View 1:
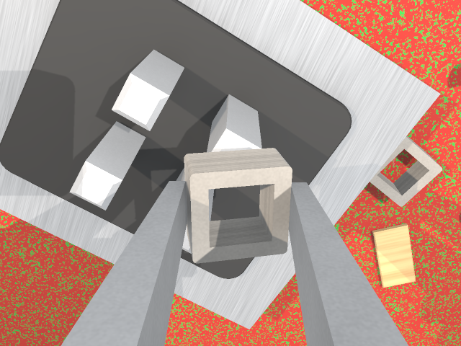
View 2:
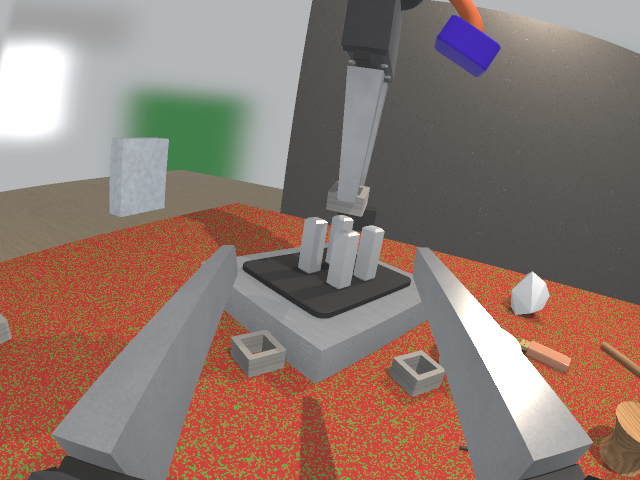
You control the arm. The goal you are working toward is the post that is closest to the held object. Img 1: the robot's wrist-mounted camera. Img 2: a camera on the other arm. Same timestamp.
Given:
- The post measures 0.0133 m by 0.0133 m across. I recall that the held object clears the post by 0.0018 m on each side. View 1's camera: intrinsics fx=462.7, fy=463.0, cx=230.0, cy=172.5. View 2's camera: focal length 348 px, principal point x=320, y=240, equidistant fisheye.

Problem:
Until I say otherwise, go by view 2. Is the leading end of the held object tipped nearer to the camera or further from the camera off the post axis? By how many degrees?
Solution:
12° further
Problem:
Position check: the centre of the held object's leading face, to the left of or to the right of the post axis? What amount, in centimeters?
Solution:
0.35 cm left
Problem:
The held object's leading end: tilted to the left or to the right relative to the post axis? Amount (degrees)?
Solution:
1° right
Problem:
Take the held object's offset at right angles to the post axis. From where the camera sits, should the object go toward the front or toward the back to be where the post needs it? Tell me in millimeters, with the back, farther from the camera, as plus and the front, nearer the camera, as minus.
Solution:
-0.8 mm
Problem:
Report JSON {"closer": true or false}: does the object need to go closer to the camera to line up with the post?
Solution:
{"closer": true}
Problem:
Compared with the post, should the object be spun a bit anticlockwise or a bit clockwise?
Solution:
clockwise
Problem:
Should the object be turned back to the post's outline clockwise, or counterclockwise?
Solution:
clockwise
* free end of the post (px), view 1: x=233, y=157
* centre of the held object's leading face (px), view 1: x=231, y=193
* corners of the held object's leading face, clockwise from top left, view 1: x=183, y=153, x=277, y=147, x=273, y=228, x=187, y=237
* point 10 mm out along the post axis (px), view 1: x=232, y=170
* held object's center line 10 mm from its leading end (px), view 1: x=238, y=209
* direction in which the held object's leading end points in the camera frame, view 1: [-0.20, -0.40, 0.90]
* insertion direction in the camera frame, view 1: [0.02, -0.41, 0.91]
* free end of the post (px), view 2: x=348, y=230
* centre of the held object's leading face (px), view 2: x=347, y=206
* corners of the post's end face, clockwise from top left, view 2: x=339, y=229, x=347, y=228, x=356, y=231, x=348, y=232
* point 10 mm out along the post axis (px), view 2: x=350, y=217
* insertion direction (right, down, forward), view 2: [-0.15, 0.95, 0.28]
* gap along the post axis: 1.74 cm
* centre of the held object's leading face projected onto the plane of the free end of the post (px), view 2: x=343, y=229
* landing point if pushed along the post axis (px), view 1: x=232, y=168
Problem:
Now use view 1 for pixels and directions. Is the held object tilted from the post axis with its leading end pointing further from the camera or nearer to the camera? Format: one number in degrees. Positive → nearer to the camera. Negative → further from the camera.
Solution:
-1
